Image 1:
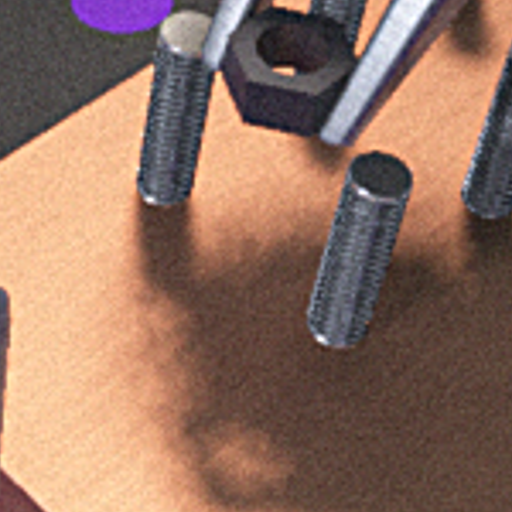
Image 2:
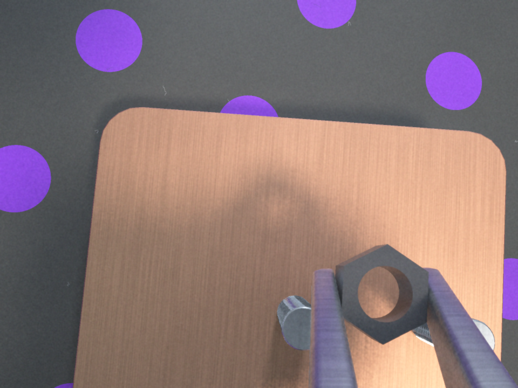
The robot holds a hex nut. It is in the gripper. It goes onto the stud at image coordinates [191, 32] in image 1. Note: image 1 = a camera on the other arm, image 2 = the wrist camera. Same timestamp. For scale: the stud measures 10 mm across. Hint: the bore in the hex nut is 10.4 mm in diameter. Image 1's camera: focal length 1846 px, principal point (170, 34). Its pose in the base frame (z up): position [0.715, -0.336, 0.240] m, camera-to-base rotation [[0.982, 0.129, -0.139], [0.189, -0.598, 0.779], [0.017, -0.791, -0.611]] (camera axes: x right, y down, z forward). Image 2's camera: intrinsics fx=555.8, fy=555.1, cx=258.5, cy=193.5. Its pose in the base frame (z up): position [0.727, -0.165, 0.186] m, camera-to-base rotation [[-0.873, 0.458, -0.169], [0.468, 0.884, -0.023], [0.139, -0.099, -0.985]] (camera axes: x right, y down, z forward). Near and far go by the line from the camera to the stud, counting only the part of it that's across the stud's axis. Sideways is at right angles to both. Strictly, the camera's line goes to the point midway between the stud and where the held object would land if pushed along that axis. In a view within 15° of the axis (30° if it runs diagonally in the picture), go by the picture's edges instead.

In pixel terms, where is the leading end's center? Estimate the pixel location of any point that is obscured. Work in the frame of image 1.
(286, 93)
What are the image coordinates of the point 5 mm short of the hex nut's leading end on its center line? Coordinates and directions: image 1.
(290, 67)
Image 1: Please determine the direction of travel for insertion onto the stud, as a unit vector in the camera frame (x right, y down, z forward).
[-0.12, 0.72, 0.68]
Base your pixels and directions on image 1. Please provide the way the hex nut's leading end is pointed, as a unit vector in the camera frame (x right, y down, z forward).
[-0.07, 0.74, 0.67]
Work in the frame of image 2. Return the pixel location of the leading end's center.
(373, 291)
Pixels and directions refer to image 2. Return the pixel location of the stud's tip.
(473, 342)
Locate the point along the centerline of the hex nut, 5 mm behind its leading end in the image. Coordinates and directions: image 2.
(380, 292)
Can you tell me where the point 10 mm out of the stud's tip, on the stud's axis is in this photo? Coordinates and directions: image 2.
(492, 349)
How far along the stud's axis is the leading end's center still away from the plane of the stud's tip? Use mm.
13.1 mm
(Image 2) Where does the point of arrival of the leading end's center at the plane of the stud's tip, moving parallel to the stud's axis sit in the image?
(361, 287)
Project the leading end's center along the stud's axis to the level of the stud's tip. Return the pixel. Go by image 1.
(271, 157)
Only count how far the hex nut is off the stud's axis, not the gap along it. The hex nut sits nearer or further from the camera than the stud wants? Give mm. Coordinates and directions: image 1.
Nearer, 22.5 mm.
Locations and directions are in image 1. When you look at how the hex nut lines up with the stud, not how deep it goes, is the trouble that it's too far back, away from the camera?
No
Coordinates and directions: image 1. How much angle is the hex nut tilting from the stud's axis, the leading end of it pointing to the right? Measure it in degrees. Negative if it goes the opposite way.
3
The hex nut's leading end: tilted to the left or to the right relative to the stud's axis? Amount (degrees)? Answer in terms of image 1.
3° right
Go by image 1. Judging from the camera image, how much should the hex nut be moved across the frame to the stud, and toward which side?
15.3 mm toward the left
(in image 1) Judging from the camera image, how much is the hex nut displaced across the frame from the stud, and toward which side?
15.3 mm toward the right
